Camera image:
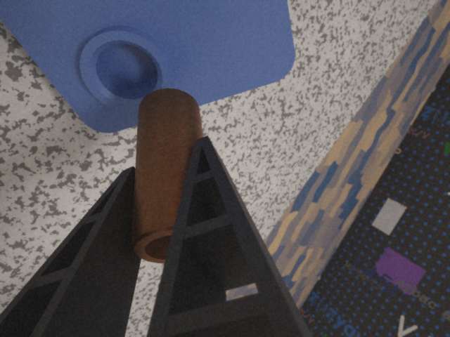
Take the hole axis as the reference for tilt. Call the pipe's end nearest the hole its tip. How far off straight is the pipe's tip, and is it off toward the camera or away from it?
6°, toward the camera
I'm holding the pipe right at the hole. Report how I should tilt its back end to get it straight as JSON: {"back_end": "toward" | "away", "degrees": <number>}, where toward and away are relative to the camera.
{"back_end": "toward", "degrees": 6}
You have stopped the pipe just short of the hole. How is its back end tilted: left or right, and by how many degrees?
Right, 6°
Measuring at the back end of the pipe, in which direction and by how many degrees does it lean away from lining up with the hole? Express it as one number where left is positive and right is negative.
-6°
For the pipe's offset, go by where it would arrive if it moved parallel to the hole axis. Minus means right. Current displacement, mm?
-18.5 mm
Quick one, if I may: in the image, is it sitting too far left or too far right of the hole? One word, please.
right
